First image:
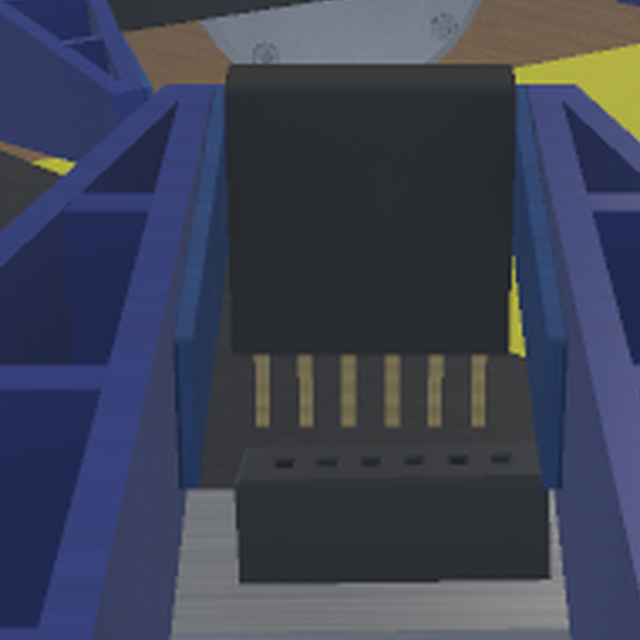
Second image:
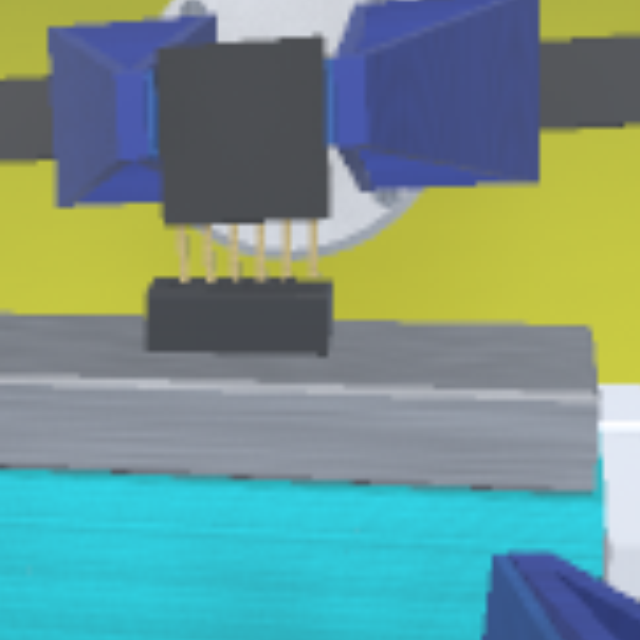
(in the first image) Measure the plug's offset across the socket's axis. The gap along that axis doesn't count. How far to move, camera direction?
3.5 mm toward the camera.
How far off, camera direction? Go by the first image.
3.5 mm too far from the camera.
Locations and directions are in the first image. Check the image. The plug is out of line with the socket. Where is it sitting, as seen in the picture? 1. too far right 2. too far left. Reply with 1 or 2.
2
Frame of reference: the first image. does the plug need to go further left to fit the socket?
no
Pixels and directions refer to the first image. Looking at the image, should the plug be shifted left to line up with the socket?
No
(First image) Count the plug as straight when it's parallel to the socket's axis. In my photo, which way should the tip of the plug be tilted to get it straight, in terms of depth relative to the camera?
Toward the camera
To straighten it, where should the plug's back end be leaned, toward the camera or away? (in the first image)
It should be leaned away from the camera.
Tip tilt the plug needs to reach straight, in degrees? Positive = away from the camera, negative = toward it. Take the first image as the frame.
-12°
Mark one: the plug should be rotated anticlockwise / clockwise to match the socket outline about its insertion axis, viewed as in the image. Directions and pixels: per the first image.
clockwise
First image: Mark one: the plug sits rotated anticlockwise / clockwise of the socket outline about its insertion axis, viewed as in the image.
anticlockwise
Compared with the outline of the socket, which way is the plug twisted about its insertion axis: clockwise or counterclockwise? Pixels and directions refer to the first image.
It's twisted counterclockwise.
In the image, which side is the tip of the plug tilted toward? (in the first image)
Left
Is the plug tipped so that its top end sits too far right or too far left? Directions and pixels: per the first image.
right
